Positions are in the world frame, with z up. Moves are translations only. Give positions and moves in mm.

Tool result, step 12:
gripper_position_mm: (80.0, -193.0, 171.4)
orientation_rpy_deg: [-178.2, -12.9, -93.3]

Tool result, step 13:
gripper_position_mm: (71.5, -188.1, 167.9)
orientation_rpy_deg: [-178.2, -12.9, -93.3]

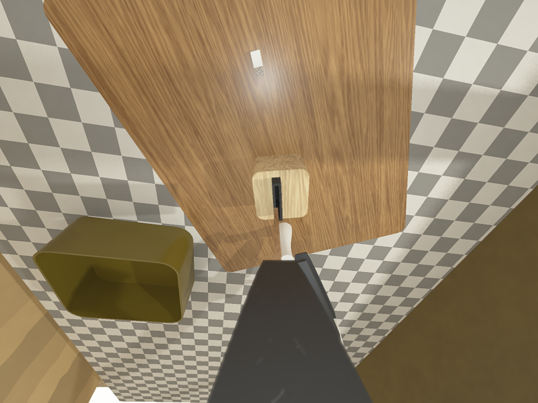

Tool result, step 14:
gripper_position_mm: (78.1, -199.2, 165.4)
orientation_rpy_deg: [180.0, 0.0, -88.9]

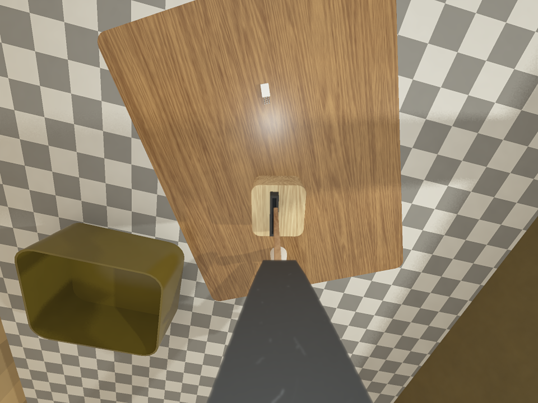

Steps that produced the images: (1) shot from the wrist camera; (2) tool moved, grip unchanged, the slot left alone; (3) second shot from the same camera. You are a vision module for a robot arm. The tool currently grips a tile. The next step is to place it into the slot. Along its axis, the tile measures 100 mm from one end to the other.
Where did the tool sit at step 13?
(71.5, -188.1, 167.9)
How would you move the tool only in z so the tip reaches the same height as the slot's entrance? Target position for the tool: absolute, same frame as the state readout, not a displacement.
(78.1, -199.2, 142.0)
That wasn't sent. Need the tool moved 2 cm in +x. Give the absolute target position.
(98.1, -199.2, 165.4)
